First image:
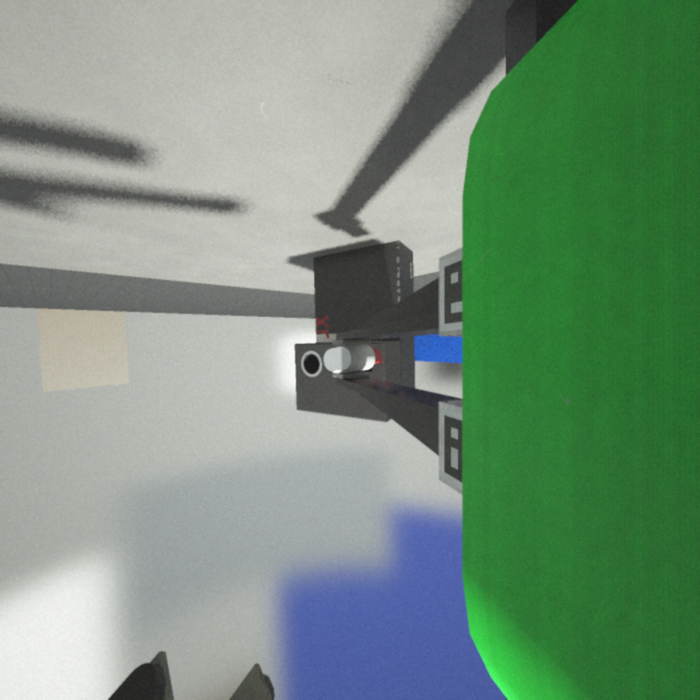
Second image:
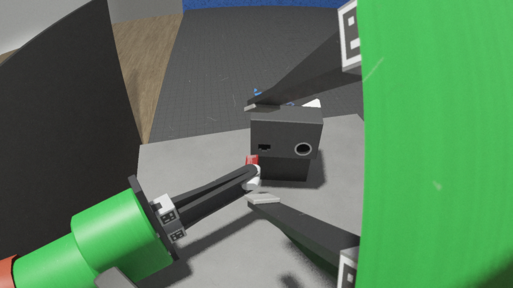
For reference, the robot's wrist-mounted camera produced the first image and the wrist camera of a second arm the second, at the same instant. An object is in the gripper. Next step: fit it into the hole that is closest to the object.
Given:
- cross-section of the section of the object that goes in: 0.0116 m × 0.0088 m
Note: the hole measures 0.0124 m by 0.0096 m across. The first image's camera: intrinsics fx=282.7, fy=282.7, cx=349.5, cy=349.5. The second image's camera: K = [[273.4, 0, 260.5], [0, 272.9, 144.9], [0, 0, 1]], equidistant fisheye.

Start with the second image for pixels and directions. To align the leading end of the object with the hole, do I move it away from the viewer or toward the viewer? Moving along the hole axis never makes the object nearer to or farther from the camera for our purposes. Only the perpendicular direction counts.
Toward
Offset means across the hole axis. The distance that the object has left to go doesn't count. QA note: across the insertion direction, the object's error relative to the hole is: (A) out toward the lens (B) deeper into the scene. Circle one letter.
B
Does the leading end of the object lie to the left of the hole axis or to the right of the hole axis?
Left
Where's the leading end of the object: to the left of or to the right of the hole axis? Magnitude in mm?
10.6 mm left
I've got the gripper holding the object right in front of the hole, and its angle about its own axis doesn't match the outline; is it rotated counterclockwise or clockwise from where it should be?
It's rotated 9° counterclockwise from where it should be.
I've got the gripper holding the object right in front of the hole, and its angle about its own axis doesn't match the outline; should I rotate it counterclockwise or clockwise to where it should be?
Rotate it 9° clockwise.
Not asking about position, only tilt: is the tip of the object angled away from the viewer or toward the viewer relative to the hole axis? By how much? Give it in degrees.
3 deg toward
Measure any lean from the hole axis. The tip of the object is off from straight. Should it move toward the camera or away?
away
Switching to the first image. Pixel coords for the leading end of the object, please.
[372, 357]
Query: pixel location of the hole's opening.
[363, 365]
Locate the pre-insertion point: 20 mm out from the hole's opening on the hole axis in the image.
[346, 369]
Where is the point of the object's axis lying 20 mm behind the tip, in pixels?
[355, 358]
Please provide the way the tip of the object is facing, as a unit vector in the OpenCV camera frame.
[0.50, 0.00, 0.87]
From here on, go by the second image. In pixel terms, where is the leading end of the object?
[252, 157]
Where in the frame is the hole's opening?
[264, 147]
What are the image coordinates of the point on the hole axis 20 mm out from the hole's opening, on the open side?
[263, 161]
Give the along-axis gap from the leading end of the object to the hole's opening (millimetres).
9.3
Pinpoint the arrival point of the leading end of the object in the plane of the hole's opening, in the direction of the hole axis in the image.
[253, 150]
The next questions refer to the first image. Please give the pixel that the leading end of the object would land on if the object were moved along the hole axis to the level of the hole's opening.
[379, 356]
